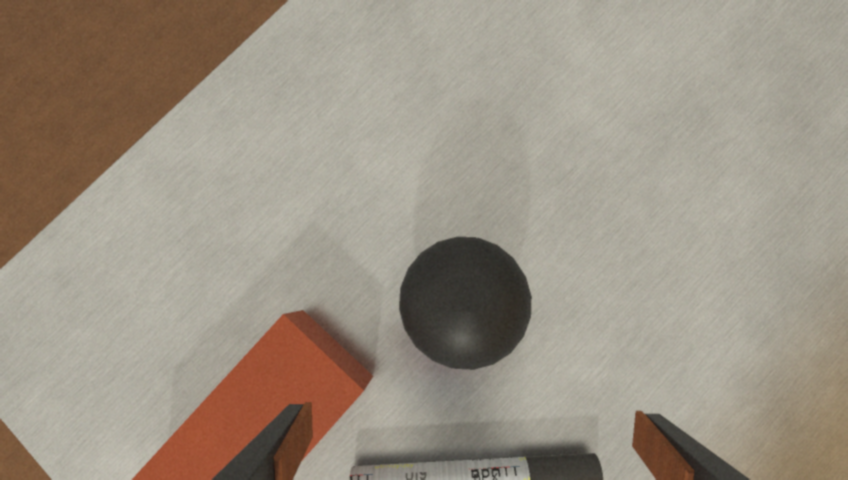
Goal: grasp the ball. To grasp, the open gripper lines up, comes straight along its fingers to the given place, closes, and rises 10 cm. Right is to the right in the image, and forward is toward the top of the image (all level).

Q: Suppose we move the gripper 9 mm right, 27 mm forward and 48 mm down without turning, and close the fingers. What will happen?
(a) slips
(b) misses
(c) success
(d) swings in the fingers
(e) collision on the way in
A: b

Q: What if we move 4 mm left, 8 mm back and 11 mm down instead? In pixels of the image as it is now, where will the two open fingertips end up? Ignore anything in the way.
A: [309, 433] and [605, 441]

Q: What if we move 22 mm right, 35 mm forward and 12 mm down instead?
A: [387, 304] and [675, 310]

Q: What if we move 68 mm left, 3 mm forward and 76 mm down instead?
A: [222, 363] and [420, 368]

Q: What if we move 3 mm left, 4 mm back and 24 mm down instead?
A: [323, 410] and [595, 417]

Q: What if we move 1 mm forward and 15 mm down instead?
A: [325, 403] and [612, 411]

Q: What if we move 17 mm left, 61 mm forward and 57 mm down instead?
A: [314, 244] and [528, 248]

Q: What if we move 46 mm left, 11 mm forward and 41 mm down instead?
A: [231, 360] and [471, 365]

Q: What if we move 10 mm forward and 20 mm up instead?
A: [291, 407] and [668, 417]
